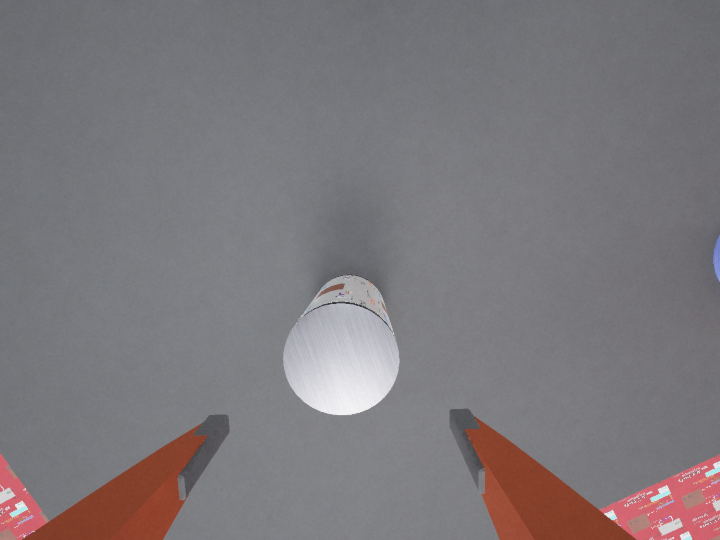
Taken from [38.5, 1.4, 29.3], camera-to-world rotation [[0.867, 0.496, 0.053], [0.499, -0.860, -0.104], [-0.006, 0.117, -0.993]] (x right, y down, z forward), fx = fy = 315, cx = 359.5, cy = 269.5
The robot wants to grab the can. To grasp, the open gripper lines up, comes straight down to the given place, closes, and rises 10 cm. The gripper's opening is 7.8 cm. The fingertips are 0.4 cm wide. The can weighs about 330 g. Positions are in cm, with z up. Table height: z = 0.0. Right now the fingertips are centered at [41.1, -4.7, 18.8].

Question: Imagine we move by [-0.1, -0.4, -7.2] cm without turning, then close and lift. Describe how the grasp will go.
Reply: It's held firmly, and lifts cleanly.

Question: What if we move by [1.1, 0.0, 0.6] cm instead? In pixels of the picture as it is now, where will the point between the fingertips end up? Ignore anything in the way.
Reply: [365, 446]

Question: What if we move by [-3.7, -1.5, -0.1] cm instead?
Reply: [228, 405]
